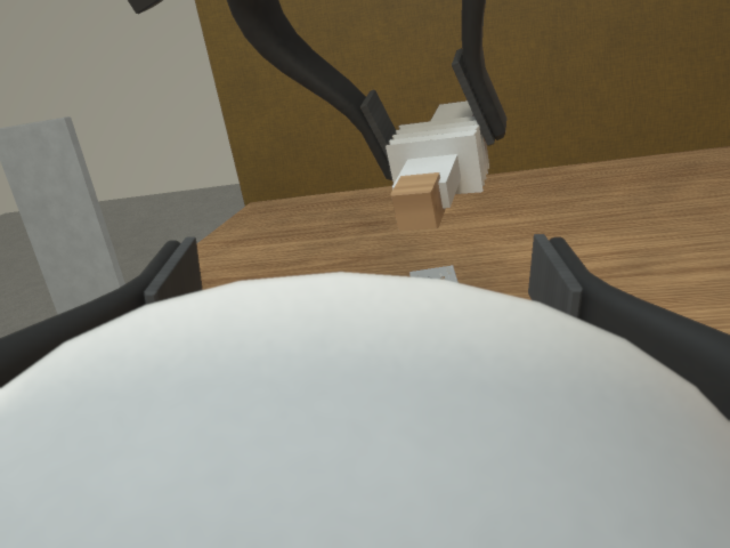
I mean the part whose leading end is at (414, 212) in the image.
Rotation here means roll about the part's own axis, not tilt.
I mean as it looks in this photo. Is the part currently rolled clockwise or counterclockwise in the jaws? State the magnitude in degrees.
15.4° clockwise

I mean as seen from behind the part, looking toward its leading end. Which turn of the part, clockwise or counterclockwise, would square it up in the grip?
Clockwise

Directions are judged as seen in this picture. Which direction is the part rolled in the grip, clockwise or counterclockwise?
Clockwise
